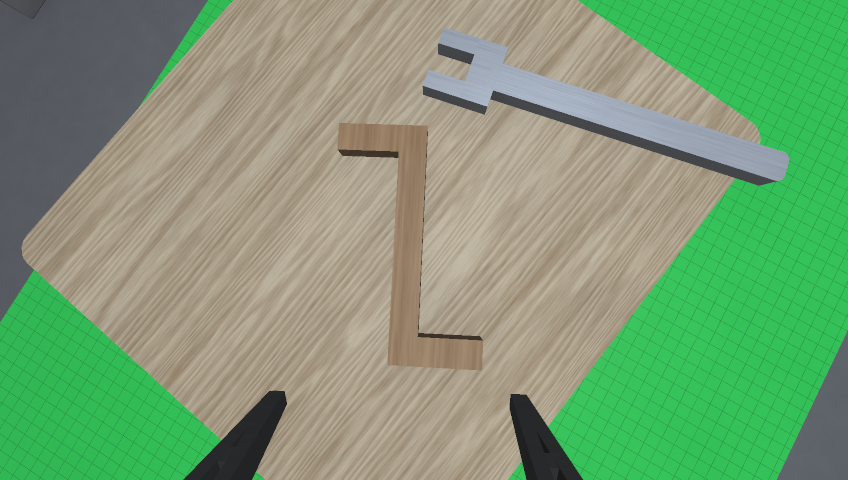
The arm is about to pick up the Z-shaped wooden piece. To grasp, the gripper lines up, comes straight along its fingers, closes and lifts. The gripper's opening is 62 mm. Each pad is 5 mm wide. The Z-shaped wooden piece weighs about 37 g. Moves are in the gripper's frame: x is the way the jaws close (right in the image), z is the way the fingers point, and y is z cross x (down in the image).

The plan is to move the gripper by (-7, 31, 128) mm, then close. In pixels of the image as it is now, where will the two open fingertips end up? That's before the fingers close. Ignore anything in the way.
(363, 282) and (454, 282)

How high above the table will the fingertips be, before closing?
8 mm

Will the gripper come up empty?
No

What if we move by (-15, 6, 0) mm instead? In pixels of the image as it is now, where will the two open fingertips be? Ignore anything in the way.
(237, 413) and (453, 417)
